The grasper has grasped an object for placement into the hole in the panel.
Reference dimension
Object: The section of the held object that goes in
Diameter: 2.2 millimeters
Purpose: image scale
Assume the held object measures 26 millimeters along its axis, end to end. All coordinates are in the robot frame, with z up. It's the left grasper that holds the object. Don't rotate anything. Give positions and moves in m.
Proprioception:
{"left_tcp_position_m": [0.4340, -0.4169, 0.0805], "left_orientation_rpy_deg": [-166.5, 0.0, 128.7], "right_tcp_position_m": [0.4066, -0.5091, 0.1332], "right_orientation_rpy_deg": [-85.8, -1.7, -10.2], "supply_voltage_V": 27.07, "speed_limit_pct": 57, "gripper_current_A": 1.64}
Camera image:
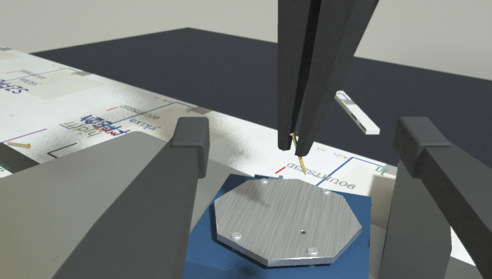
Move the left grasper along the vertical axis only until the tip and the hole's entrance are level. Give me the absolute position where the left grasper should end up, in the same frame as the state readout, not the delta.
[0.4340, -0.4169, 0.0389]

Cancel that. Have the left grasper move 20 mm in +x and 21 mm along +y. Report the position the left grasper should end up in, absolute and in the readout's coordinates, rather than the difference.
[0.4540, -0.3959, 0.0805]
